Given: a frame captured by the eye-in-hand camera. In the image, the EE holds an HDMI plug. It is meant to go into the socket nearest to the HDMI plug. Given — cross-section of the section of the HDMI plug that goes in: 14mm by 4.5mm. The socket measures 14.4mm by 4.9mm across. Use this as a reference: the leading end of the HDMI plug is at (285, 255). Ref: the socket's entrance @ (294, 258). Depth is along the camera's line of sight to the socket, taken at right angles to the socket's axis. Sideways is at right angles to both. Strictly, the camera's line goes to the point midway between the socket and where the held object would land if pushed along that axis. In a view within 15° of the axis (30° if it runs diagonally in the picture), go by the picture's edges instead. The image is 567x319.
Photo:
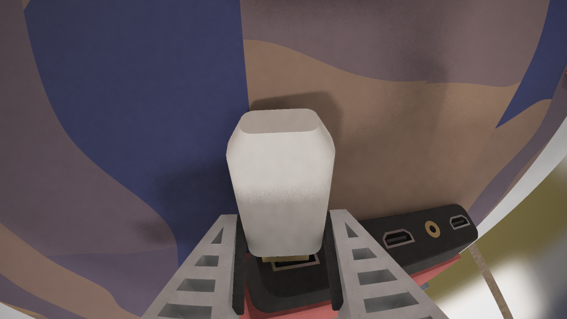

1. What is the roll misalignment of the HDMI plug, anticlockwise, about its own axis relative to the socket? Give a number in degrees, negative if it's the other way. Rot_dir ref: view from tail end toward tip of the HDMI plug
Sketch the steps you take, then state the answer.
Across its tip, its midline runs from (262, 256) to (308, 254)
Matched to the socket, that would run from (263, 260) to (306, 249)
So it's rolled about 14° clockwise
Final answer: -14
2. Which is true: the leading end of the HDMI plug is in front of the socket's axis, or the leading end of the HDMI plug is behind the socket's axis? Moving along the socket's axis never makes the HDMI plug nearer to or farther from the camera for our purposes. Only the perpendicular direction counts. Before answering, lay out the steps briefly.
Tip at (285, 255), socket at (294, 258)
Gap along the axis ≈ 4.6 mm
Pushed straight in, it lands at (281, 261)
Its miss has a component of 9.9 px toward the viewer
Scale that way ≈ 2.62 px/mm
Offset = 9.9 / 2.62 = 3.8 mm
Final answer: in front
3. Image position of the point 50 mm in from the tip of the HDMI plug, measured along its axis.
(279, 123)
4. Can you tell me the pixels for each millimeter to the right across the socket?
3.0
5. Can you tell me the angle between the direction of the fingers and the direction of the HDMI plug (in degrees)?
90 degrees
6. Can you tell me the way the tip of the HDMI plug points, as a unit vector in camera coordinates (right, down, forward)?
[0.02, 0.72, 0.69]
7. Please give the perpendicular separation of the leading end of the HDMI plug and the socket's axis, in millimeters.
4.8 mm
